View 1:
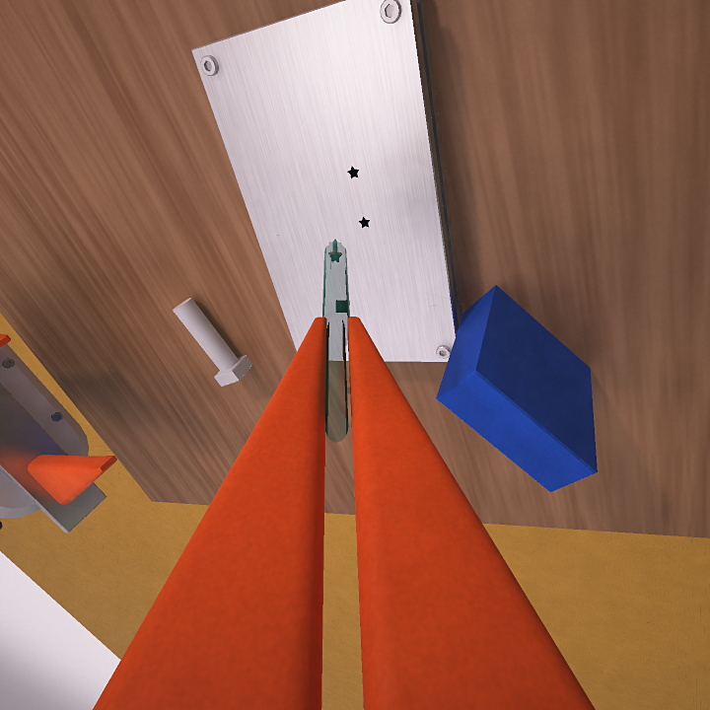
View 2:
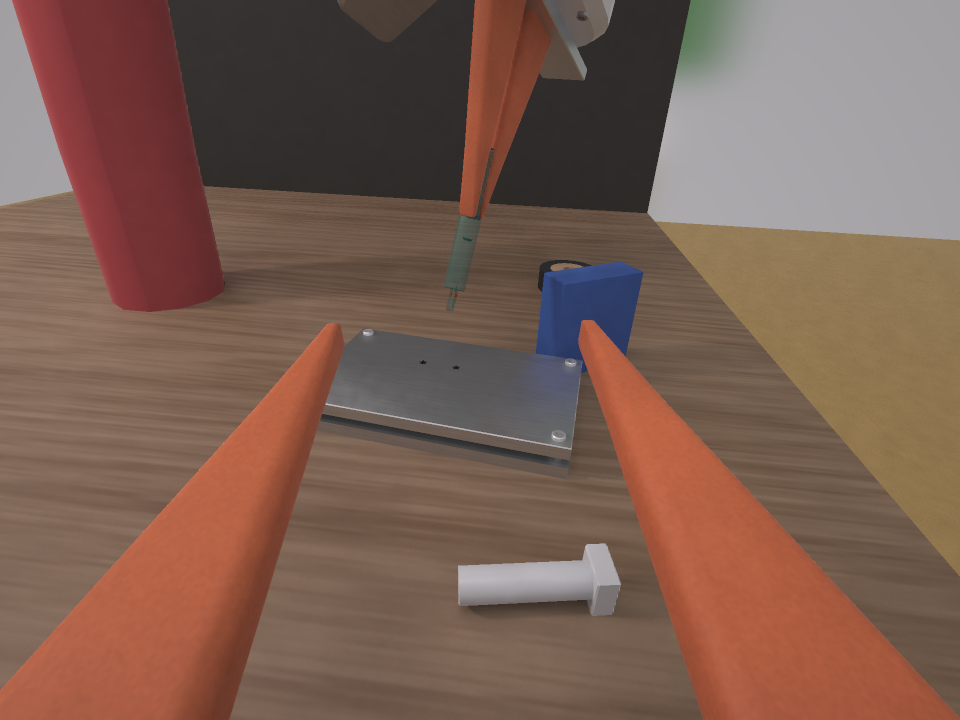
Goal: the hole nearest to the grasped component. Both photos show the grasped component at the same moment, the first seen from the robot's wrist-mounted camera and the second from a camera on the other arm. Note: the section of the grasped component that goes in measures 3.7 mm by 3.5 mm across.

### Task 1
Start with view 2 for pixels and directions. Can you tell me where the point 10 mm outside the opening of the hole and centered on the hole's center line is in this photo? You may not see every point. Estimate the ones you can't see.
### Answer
(456, 349)

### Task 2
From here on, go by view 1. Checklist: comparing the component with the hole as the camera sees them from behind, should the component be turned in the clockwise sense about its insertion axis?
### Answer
No

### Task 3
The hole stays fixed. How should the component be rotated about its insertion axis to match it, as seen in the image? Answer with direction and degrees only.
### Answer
counterclockwise 17.3 degrees

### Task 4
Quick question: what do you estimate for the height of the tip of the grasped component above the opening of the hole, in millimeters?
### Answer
28 mm

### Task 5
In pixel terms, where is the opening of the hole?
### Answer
(364, 222)

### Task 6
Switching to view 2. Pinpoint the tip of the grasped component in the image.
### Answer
(449, 310)

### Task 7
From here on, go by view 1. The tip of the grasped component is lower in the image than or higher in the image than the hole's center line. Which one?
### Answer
higher

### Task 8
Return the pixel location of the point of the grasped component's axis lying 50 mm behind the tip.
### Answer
(336, 354)

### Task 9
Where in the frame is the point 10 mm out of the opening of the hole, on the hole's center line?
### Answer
(354, 233)

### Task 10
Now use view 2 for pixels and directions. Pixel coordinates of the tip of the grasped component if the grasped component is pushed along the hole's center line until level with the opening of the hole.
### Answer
(449, 364)

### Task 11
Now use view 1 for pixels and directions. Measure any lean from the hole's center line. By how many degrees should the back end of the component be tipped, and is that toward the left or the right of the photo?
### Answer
21.6°, toward the left.

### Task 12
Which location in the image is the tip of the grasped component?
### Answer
(335, 244)

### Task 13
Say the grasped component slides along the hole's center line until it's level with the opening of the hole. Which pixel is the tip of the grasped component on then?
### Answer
(366, 210)

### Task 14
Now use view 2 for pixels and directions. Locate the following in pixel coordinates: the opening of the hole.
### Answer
(456, 367)

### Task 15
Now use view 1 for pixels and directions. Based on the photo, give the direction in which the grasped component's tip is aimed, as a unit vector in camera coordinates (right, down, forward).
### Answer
[-0.04, -0.63, 0.78]

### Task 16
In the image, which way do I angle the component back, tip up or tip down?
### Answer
Tip down

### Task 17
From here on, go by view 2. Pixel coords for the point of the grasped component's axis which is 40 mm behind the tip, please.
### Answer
(469, 219)

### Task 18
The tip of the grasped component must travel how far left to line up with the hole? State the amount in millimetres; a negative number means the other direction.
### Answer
-3

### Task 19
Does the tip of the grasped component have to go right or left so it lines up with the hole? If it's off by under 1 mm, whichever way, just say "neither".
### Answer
right
